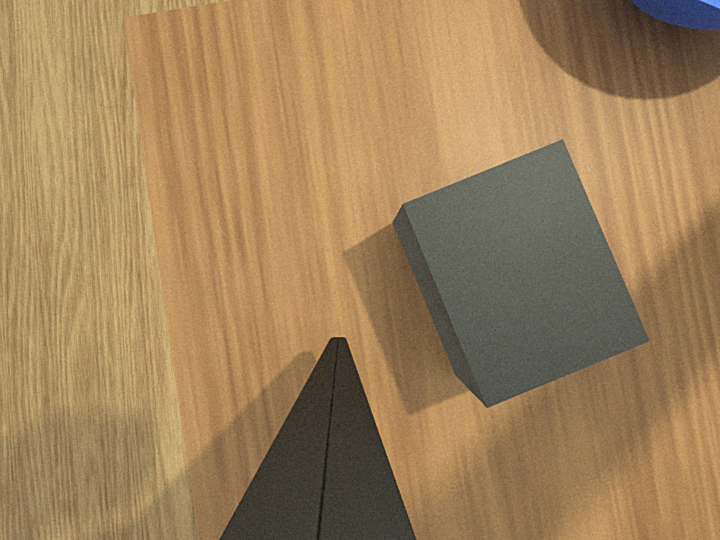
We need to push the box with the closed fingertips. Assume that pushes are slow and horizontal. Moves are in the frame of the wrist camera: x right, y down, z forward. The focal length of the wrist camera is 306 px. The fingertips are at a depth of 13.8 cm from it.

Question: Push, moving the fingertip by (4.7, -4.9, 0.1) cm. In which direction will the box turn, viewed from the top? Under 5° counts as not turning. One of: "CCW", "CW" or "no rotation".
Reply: CW

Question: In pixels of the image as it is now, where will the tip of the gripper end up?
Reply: (442, 233)
